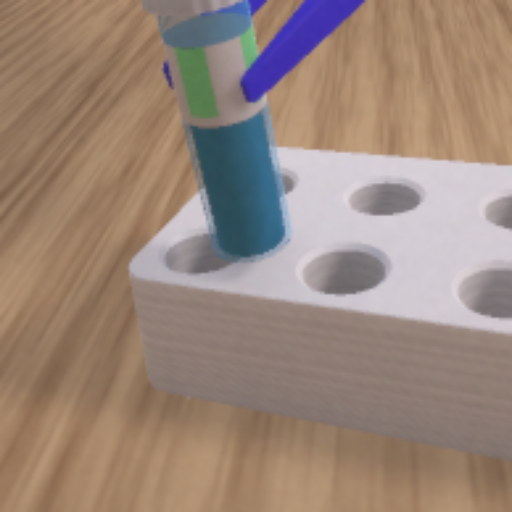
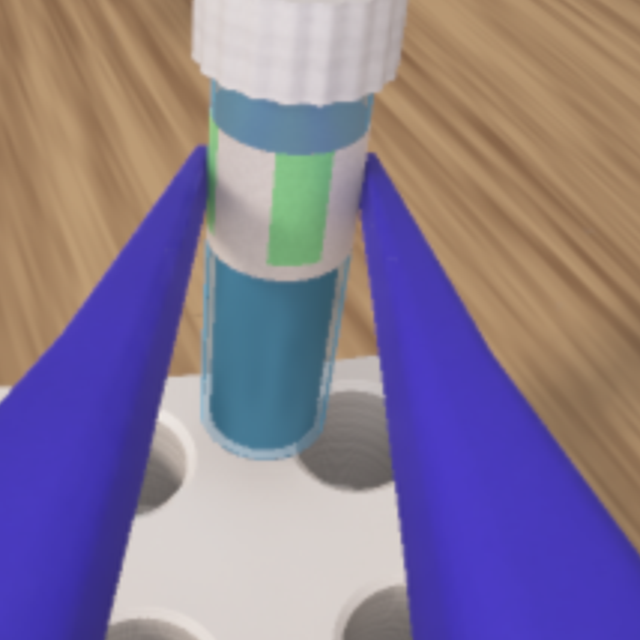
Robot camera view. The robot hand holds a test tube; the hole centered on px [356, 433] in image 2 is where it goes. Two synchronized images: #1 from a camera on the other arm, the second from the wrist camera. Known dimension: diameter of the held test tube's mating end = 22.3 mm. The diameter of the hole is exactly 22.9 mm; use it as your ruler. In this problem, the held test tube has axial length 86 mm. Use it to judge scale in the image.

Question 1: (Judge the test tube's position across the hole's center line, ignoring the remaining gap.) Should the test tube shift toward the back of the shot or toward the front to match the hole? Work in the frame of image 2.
Toward the back
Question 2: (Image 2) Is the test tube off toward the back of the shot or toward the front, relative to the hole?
Toward the front
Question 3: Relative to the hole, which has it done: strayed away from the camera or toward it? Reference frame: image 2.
toward
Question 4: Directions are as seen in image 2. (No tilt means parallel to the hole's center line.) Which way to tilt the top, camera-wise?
Toward the camera.
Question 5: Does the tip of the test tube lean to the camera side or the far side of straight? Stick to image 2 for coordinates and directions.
It leans to the camera side, by 6°.
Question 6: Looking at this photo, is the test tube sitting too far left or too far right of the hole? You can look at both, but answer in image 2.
It's sitting too far left.
